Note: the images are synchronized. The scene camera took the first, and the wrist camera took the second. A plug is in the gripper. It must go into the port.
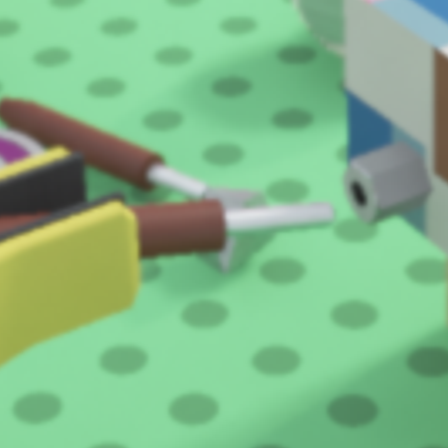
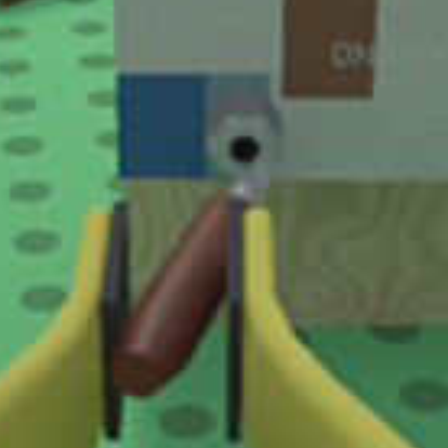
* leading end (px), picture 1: [331, 214]
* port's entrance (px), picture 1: [359, 193]
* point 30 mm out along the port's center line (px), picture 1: [188, 258]
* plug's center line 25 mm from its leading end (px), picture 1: [173, 229]
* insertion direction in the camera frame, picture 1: [0.87, -0.30, 0.39]
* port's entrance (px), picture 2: [244, 149]
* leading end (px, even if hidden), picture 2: [257, 174]
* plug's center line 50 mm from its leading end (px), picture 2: [161, 335]
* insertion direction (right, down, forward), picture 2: [0.01, -0.39, 0.92]
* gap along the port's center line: 6.1 mm
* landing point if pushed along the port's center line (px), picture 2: [256, 152]
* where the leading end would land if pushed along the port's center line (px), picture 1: [365, 201]

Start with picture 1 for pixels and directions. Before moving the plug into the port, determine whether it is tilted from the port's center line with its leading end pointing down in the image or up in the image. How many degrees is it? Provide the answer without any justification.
down, 14°

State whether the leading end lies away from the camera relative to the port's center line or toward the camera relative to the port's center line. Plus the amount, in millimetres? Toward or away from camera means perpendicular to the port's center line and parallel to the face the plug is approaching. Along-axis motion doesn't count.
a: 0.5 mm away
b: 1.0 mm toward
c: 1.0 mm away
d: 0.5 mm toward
b

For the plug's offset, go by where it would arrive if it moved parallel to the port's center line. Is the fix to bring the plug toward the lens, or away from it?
Away from the lens, 1.0 mm.

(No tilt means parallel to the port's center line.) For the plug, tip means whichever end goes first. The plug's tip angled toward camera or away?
toward
